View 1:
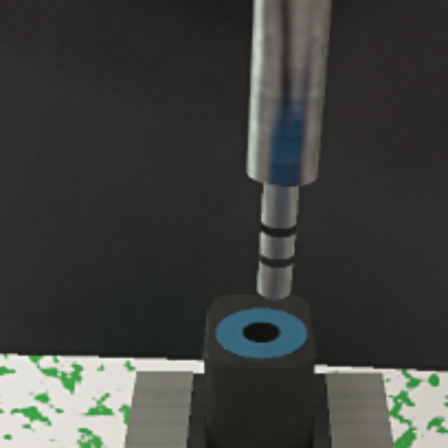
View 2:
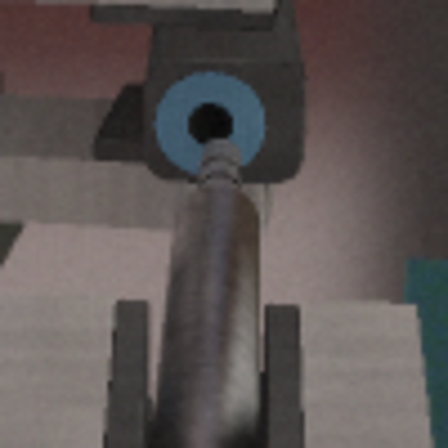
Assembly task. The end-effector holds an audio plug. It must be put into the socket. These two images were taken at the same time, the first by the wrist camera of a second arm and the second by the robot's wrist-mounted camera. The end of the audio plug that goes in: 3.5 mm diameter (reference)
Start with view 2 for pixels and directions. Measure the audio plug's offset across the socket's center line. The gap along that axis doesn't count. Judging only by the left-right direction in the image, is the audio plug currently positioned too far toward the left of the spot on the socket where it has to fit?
No

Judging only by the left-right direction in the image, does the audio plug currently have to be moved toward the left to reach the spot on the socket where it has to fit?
Yes

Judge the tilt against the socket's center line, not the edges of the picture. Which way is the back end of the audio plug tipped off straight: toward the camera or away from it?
The back end is tipped away from the camera.

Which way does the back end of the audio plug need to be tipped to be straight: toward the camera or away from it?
The back end needs to be tipped toward the camera.

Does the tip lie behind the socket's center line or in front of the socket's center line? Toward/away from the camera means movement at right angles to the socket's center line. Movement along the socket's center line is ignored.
behind
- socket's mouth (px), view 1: (261, 332)
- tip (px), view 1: (273, 294)
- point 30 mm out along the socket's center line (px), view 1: (260, 56)
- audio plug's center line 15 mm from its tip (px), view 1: (282, 163)
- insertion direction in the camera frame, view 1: [0.03, 0.77, 0.64]
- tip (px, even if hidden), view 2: (221, 154)
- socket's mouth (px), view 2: (210, 124)
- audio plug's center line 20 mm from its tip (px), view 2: (215, 258)
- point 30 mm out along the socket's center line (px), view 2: (207, 261)
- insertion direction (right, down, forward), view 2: [0.04, -0.46, 0.89]
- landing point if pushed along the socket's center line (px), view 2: (221, 138)
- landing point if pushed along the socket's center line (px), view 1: (273, 327)

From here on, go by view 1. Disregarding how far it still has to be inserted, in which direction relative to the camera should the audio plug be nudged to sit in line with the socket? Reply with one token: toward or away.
toward

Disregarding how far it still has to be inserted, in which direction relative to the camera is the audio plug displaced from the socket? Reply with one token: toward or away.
away
